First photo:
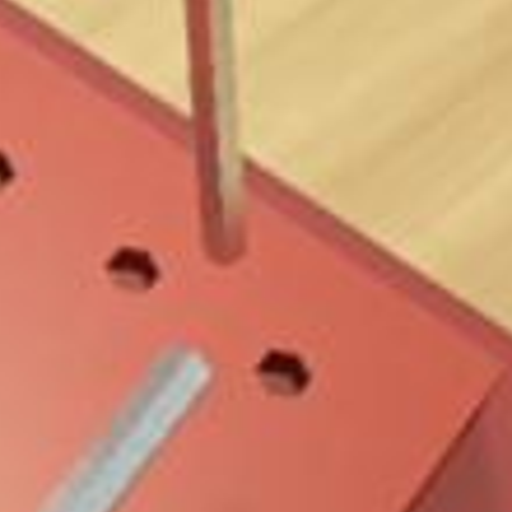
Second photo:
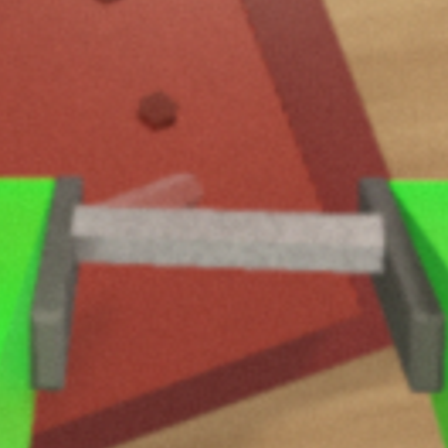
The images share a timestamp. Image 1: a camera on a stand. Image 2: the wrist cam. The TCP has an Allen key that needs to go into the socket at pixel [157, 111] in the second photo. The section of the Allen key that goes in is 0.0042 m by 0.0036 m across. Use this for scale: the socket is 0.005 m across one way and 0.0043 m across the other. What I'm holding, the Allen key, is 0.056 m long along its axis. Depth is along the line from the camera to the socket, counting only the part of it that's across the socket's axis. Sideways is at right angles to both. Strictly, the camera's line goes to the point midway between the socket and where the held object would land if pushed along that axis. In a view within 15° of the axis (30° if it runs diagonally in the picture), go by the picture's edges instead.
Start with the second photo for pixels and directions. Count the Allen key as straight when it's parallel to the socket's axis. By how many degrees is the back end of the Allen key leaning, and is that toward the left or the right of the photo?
5°, toward the left.
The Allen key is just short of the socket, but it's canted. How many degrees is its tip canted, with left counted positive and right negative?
-5°
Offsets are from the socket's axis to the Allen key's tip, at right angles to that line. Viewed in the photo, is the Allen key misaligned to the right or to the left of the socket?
Right
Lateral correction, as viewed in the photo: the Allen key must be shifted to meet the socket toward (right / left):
Left
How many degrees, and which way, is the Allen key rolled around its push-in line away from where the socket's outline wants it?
22° clockwise.
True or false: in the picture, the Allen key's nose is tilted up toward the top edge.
False
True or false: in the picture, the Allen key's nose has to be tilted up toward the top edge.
True
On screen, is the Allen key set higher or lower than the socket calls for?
lower
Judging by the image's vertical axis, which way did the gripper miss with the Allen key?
Down
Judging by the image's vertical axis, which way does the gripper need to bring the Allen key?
Up
